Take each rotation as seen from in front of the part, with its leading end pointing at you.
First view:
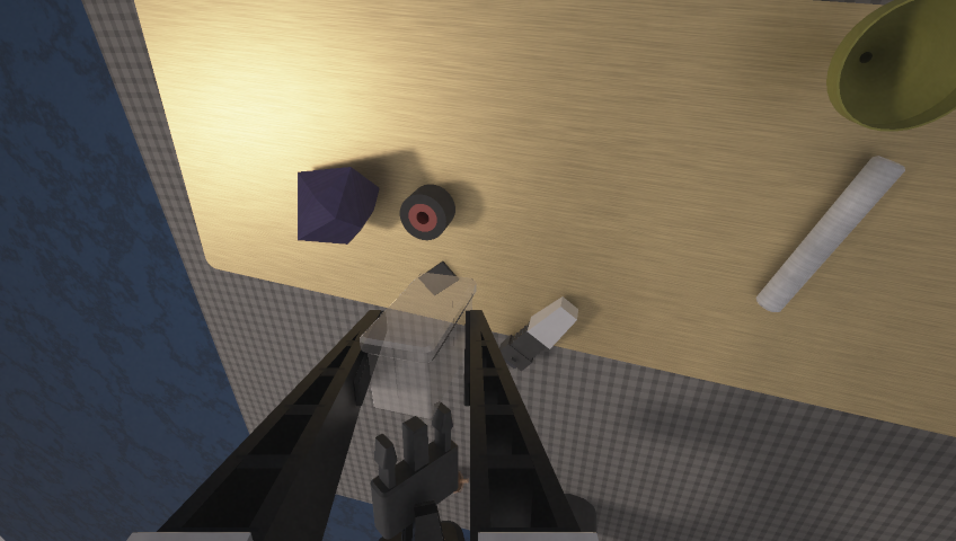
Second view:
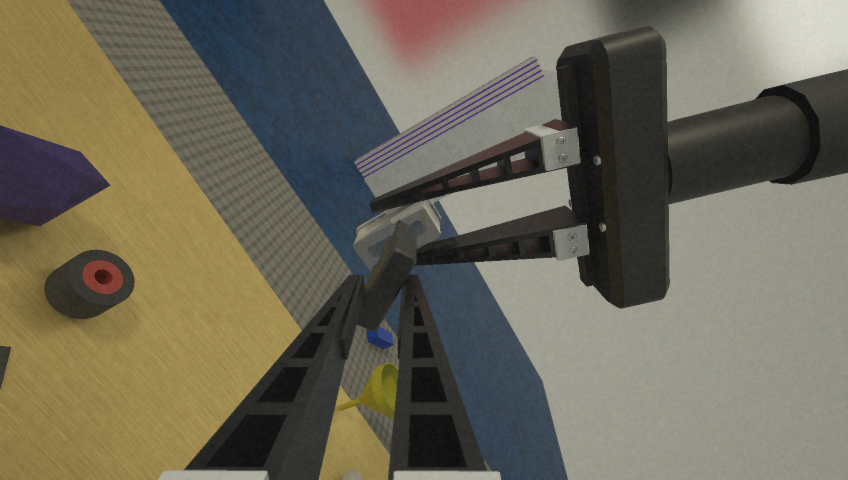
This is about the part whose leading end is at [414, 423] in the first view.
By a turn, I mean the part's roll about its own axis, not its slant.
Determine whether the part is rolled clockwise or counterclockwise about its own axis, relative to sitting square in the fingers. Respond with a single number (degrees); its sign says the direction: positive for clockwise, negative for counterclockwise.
-29

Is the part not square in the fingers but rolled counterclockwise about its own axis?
Yes
